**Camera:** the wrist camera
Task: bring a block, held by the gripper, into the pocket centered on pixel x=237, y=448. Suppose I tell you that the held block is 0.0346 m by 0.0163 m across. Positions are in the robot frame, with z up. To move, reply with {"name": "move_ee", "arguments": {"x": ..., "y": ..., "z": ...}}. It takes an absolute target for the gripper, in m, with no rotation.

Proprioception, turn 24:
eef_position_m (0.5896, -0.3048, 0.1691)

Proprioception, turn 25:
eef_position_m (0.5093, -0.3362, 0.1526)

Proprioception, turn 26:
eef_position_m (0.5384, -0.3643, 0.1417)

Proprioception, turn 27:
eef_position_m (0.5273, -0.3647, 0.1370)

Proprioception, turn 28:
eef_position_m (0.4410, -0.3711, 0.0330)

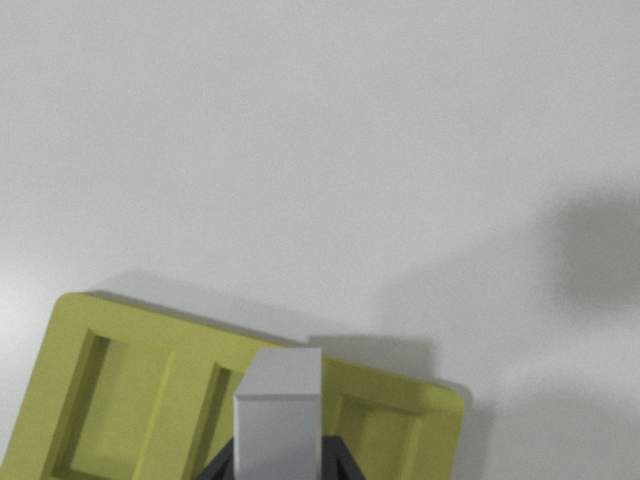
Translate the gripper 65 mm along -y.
{"name": "move_ee", "arguments": {"x": 0.4410, "y": -0.4361, "z": 0.0330}}
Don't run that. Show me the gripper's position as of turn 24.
(0.5896, -0.3048, 0.1691)
